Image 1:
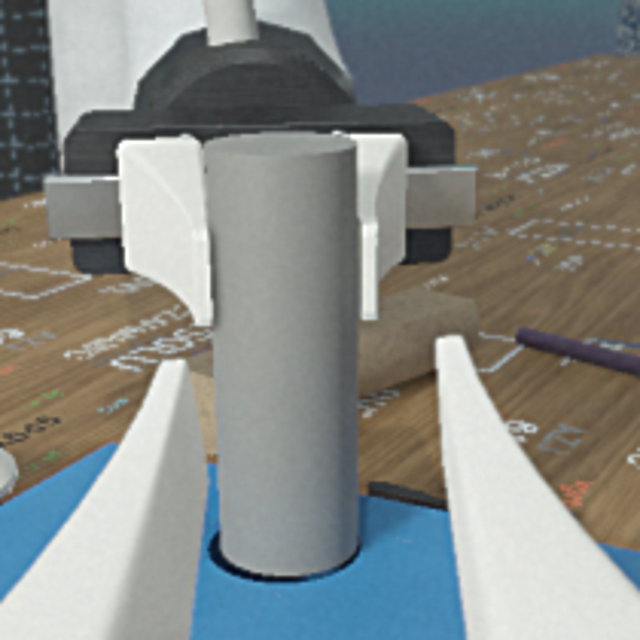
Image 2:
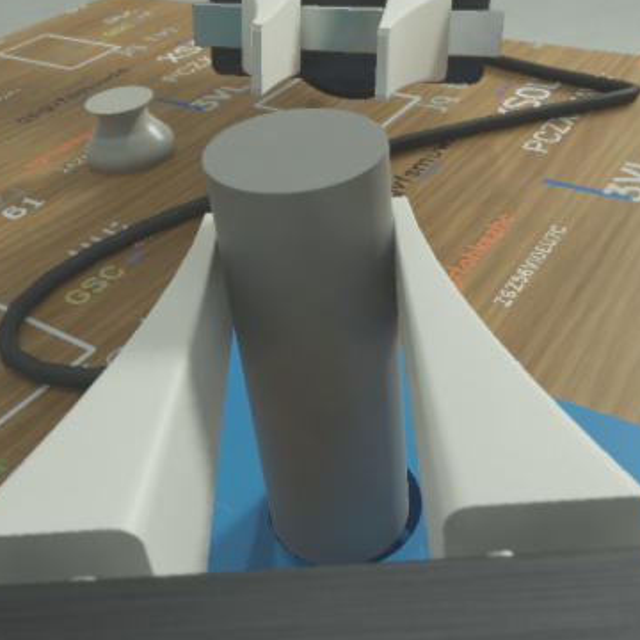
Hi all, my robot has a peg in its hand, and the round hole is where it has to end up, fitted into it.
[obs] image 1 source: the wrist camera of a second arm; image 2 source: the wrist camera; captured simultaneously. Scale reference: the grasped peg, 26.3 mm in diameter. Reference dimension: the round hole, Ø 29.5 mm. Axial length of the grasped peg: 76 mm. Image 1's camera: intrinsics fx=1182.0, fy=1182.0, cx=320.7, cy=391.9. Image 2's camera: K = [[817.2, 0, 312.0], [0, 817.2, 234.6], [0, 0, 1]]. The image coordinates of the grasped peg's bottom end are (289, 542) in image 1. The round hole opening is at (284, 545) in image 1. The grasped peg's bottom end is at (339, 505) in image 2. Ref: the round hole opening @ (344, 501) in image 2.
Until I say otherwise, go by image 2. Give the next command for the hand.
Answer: It's lined up and straight, so slide it straight in.
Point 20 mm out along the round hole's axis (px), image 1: (282, 449)
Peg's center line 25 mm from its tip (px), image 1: (287, 421)
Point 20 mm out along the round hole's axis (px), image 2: (335, 427)
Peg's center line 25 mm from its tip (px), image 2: (327, 410)
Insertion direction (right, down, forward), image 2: [0.10, 0.84, 0.53]
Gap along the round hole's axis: 0.0002 m
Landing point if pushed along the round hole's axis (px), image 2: (339, 506)
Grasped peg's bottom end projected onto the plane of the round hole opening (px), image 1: (289, 543)

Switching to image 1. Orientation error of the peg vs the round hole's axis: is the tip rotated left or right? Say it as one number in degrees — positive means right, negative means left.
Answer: 0
